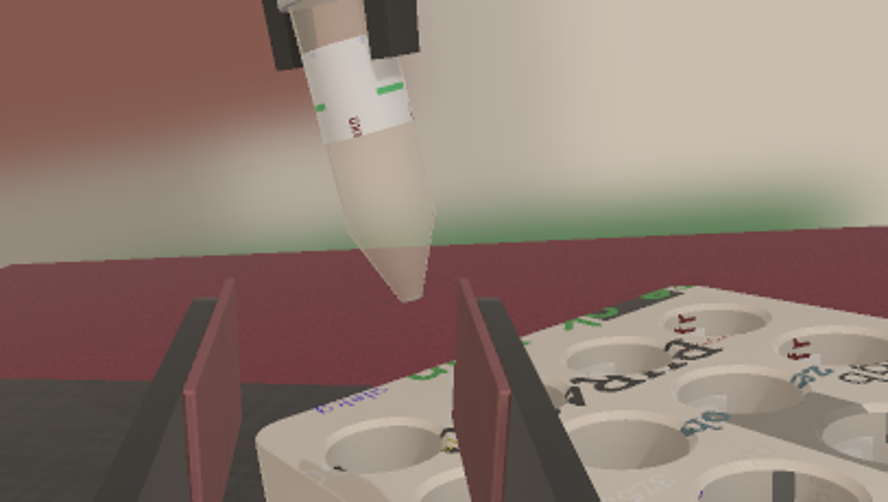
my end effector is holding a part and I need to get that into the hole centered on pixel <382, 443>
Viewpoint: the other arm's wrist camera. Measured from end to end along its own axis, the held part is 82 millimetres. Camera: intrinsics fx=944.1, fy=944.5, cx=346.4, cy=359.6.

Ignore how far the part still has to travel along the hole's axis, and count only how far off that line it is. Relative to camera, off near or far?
Far
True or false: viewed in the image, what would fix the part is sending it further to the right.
False
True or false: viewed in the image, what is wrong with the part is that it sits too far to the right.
True
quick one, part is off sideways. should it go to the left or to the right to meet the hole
to the left
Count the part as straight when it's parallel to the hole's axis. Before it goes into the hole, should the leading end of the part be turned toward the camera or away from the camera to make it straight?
away
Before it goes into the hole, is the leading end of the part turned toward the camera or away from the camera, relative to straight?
toward
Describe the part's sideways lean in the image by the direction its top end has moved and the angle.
Left, 7°
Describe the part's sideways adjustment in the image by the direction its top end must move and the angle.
Right, 7°
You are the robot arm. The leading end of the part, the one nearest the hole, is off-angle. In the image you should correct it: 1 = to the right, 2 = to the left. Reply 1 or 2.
2
